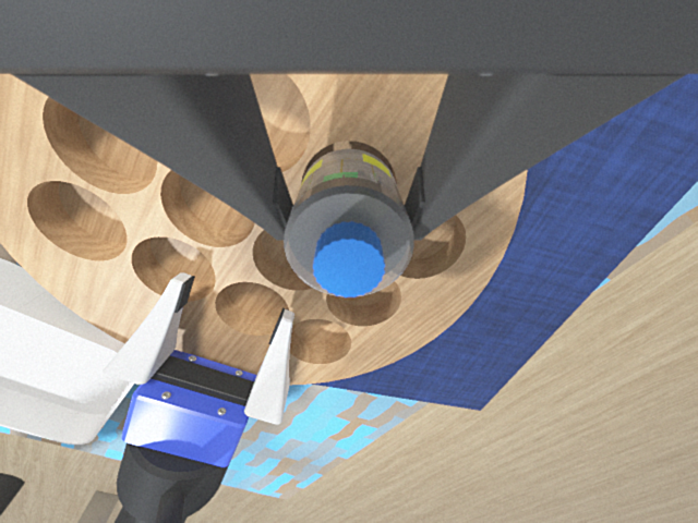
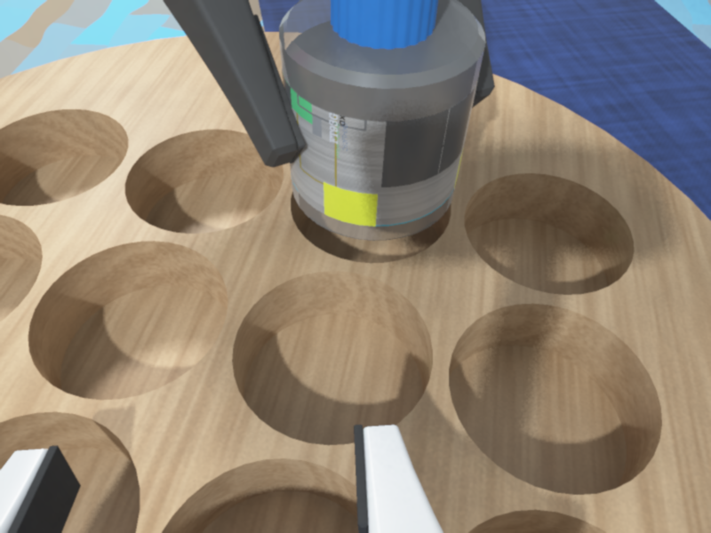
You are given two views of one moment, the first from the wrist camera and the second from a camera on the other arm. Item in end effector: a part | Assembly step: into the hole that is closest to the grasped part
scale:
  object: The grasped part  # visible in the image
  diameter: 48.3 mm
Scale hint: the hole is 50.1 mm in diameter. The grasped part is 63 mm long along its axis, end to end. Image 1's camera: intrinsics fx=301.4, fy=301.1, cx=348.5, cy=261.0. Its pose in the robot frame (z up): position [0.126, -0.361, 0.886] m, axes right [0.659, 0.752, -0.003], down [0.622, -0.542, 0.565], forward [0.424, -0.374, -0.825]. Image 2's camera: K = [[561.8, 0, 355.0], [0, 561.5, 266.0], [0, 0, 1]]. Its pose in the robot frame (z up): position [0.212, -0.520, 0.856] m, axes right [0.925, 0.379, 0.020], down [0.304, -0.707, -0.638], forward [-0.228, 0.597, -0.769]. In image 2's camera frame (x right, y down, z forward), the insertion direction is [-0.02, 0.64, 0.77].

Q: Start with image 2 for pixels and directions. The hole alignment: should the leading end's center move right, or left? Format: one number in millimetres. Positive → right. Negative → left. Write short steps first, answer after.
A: Leading end at (372, 185), hole at (370, 201)
Gap along the axis ≈ 7.1 mm
Pushed straight in, it lands at (371, 202)
Its miss has a component of 0.8 px right
Scale that way ≈ 3.21 px/mm
Offset = 0.8 / 3.21 = 0.2 mm
Answer: -0.2

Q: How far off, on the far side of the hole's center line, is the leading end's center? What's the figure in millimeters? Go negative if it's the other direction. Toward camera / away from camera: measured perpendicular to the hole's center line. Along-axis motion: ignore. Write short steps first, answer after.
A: Image 2: leading end at (372, 185), hole at (370, 201)
Image 1: leading end at (348, 197), hole at (349, 190)
Let g be the gap along the axis, d the offset away from image 2's camera, and s the offset to the right in image 2
s ≈ 0.3 mm
In image 2 it looks 4.8 mm out along the axis: 0.72 g + 0.69 d = 4.8
In image 1 it looks 3.1 mm out along the axis: 0.36 g - 0.81 d + 0.46 s = 3.1
Solving: g = 7.1 mm, d = -0.5 mm
Answer: -0.5
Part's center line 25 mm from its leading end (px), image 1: (348, 219)
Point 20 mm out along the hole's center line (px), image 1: (348, 206)
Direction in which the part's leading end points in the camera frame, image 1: [0.00, -0.57, 0.82]
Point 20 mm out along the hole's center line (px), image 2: (373, 150)
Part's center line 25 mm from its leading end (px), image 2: (376, 115)
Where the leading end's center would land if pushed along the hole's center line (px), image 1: (349, 191)
